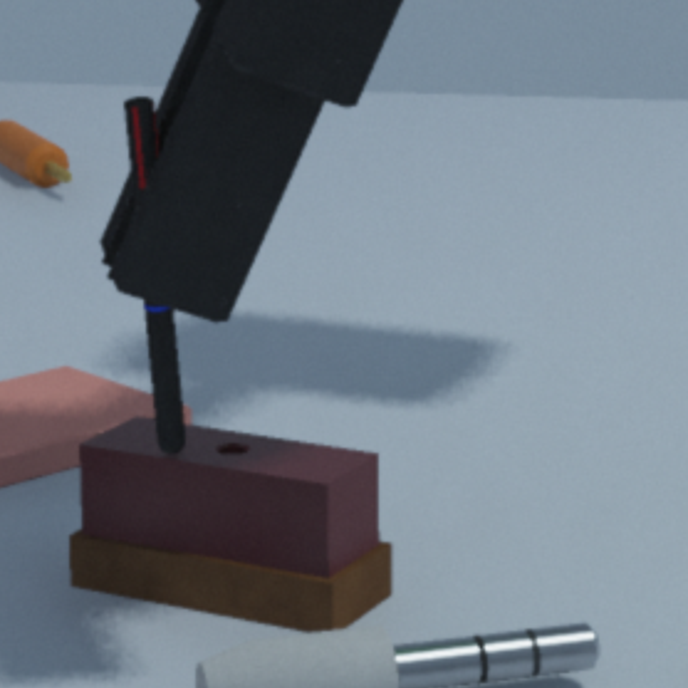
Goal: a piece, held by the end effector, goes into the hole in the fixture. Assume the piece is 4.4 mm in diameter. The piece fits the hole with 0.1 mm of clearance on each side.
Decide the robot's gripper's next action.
Tilt the piece's top 3.7° right and 11.0° farther from the camera, pivoting on its bottom. Move the piece 9.0 mm right and 1.7 mm farther from the camera. Then guide it straight in.
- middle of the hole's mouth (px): (232, 448)
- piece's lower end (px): (172, 452)
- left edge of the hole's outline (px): (217, 449)
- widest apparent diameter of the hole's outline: 30 px
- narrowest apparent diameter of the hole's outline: 9 px
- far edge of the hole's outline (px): (232, 444)
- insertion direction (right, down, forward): [0.02, 0.99, 0.14]
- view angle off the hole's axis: 72.5°
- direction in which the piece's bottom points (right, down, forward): [0.07, 0.94, 0.33]
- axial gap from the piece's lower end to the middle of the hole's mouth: 0.2 mm
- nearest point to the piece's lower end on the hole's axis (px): (232, 447)
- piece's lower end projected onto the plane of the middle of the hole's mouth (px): (172, 453)
